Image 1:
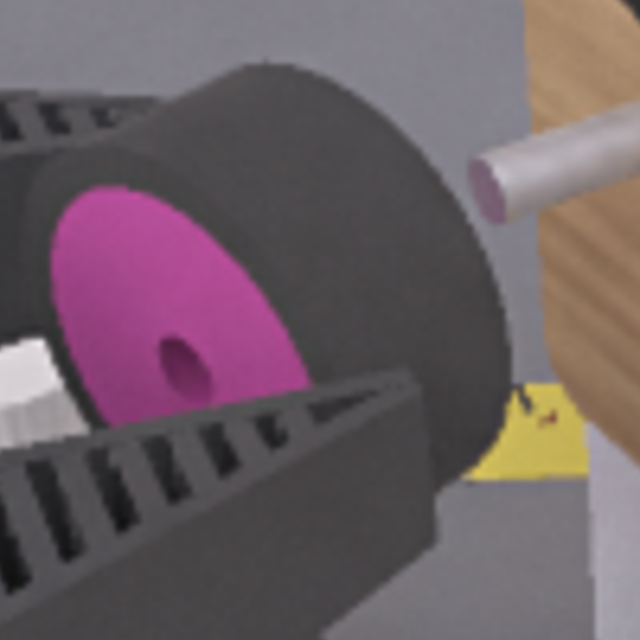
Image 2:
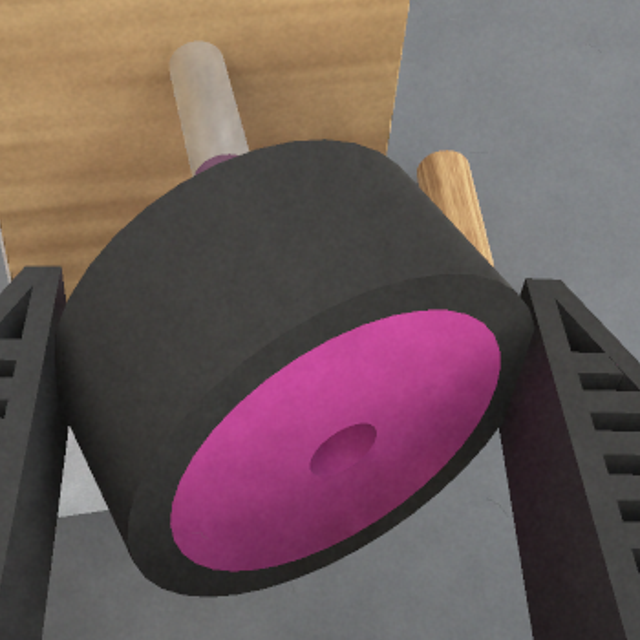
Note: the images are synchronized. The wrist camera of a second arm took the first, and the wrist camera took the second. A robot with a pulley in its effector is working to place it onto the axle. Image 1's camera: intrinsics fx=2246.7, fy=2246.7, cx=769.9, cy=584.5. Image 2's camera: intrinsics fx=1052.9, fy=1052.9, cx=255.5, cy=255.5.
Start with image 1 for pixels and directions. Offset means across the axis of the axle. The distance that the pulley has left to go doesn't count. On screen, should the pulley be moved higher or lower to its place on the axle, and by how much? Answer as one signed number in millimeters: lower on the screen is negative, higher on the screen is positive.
+3.5 mm
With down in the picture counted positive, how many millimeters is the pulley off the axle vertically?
3.5 mm
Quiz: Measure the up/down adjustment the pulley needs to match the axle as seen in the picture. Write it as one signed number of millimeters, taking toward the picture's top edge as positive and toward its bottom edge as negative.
+3.5 mm
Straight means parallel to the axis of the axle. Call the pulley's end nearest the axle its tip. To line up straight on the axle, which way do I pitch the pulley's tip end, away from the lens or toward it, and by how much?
Toward the lens, 14°
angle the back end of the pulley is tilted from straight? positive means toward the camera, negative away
+14°
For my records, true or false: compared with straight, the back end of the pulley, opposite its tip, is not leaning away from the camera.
True
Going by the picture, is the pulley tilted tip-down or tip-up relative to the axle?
tip-up
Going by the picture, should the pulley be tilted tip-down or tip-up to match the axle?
tip-down
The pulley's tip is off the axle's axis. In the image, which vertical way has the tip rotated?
Up
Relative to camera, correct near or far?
Near
